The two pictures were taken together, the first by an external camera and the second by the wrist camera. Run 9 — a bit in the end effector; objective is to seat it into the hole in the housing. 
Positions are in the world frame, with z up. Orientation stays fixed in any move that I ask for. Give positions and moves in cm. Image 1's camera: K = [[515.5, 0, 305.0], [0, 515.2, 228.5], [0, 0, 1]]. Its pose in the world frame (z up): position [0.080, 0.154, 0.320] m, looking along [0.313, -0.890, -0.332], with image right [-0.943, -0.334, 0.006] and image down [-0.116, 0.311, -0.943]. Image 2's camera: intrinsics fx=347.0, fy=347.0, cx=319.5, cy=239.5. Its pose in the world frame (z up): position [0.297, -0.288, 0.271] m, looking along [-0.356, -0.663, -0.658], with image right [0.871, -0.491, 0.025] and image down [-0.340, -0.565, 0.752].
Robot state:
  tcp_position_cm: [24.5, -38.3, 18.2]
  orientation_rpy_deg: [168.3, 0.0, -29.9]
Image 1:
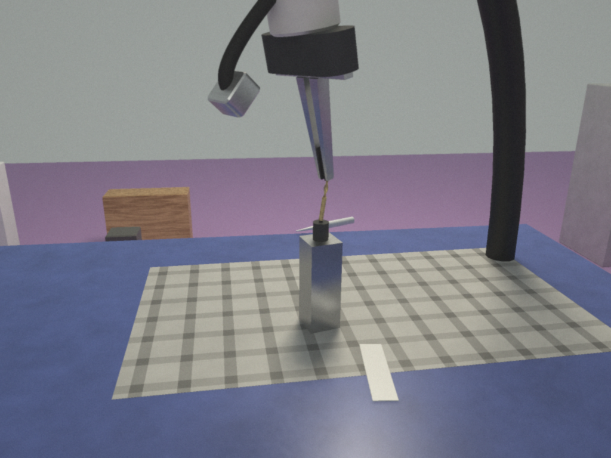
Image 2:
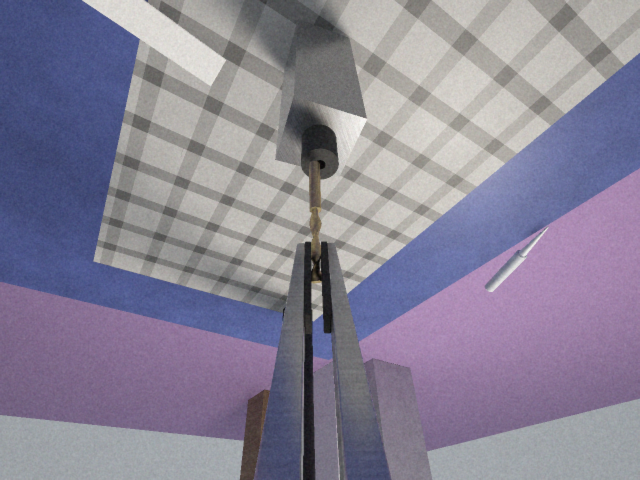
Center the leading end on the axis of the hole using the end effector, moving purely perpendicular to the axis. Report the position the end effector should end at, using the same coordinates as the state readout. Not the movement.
[24.6, -38.7, 18.2]

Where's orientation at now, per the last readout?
[168.3, 0.0, -29.9]
